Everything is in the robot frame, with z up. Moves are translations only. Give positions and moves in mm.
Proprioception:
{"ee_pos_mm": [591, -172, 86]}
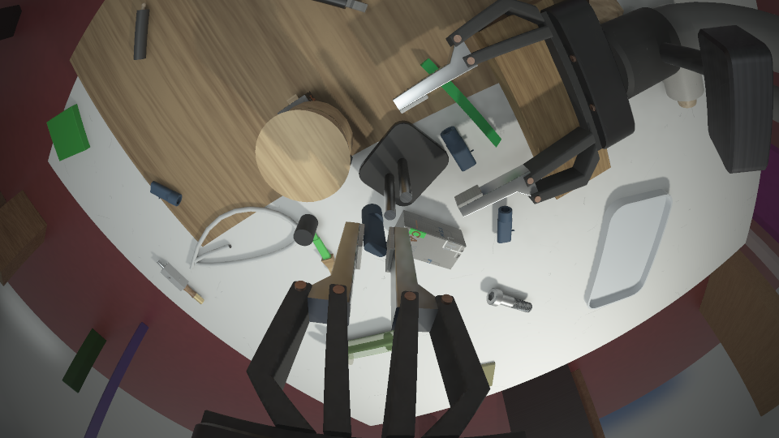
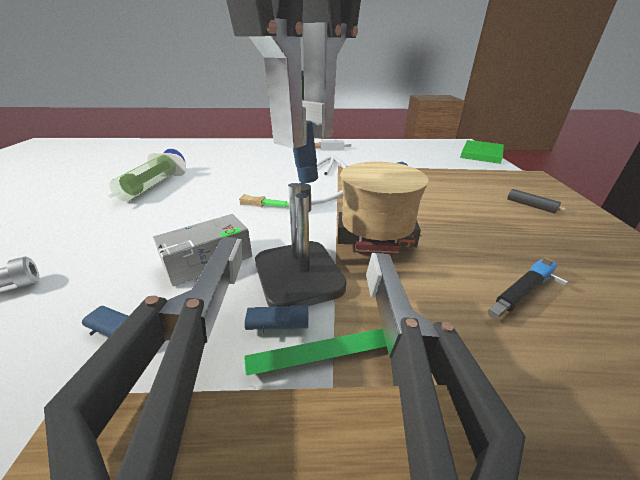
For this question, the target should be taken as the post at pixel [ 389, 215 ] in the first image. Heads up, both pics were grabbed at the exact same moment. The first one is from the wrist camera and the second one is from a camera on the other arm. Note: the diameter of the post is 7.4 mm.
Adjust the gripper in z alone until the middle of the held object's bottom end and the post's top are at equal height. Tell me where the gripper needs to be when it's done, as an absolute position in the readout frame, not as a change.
[591, -172, 85]
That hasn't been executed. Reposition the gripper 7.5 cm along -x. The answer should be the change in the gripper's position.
[-75, 0, 0]
